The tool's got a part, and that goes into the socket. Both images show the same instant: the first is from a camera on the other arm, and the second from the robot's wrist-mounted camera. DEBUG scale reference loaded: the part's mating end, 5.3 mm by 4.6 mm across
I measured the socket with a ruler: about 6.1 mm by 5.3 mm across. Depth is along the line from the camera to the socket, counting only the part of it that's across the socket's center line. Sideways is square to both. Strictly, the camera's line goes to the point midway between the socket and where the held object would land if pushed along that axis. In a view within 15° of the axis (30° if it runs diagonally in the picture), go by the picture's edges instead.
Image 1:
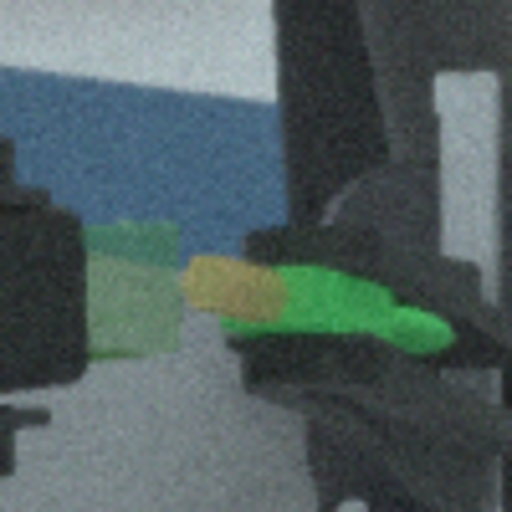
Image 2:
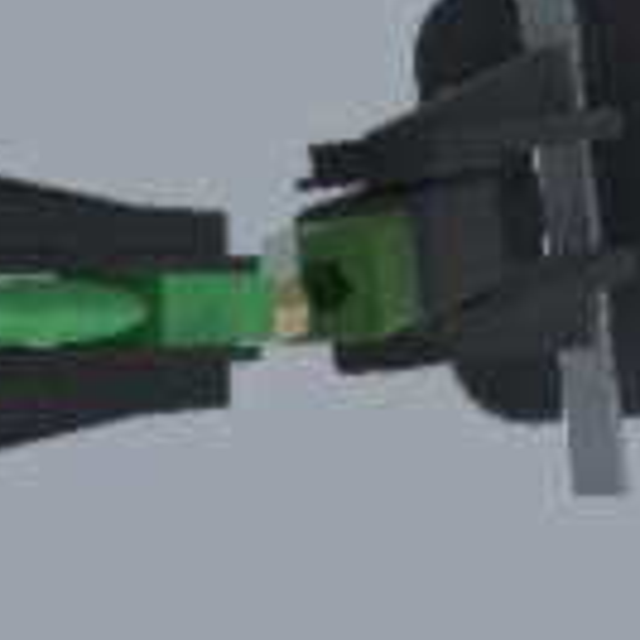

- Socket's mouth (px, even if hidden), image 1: (127, 287)
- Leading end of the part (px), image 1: (204, 281)
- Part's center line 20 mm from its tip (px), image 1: (305, 307)
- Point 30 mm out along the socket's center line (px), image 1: (321, 273)
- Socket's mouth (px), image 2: (322, 288)
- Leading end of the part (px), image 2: (284, 307)
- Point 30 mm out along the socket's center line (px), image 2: (207, 346)
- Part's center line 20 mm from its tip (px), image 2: (173, 309)
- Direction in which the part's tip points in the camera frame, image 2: [0.39, 0.02, 0.92]
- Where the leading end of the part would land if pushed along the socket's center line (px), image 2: (322, 288)
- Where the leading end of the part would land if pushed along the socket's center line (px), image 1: (127, 287)
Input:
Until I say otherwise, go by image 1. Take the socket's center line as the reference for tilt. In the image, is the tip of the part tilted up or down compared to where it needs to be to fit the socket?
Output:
up
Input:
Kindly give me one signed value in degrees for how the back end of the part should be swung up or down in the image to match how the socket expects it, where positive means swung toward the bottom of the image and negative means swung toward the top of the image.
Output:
-9.2°
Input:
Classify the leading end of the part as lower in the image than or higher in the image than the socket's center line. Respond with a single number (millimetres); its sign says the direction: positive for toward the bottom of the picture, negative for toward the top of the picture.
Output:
0.0
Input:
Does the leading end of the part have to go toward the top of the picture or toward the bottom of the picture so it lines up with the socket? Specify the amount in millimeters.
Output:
0.0 mm
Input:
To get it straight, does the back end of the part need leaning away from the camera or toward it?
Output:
Toward the camera
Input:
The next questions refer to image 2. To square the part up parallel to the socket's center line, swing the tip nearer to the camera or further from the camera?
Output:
Further
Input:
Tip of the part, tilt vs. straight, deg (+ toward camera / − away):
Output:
2.6°
